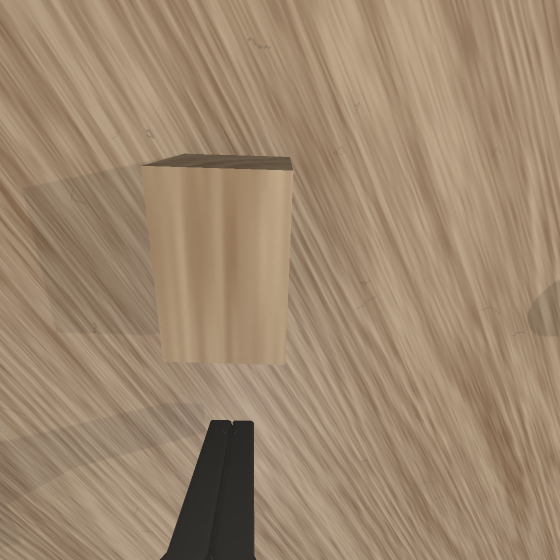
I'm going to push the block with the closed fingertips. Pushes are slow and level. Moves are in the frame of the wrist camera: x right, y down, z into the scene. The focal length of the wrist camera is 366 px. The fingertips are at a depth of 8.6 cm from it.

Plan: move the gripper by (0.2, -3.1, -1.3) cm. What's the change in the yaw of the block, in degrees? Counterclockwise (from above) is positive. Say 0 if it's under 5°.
0

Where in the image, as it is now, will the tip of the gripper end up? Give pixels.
(232, 311)

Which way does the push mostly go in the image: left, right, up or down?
up

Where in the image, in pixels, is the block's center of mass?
(231, 251)

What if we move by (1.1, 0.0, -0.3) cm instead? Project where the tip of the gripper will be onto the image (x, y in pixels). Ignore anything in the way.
(278, 441)

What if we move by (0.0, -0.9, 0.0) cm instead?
(232, 396)
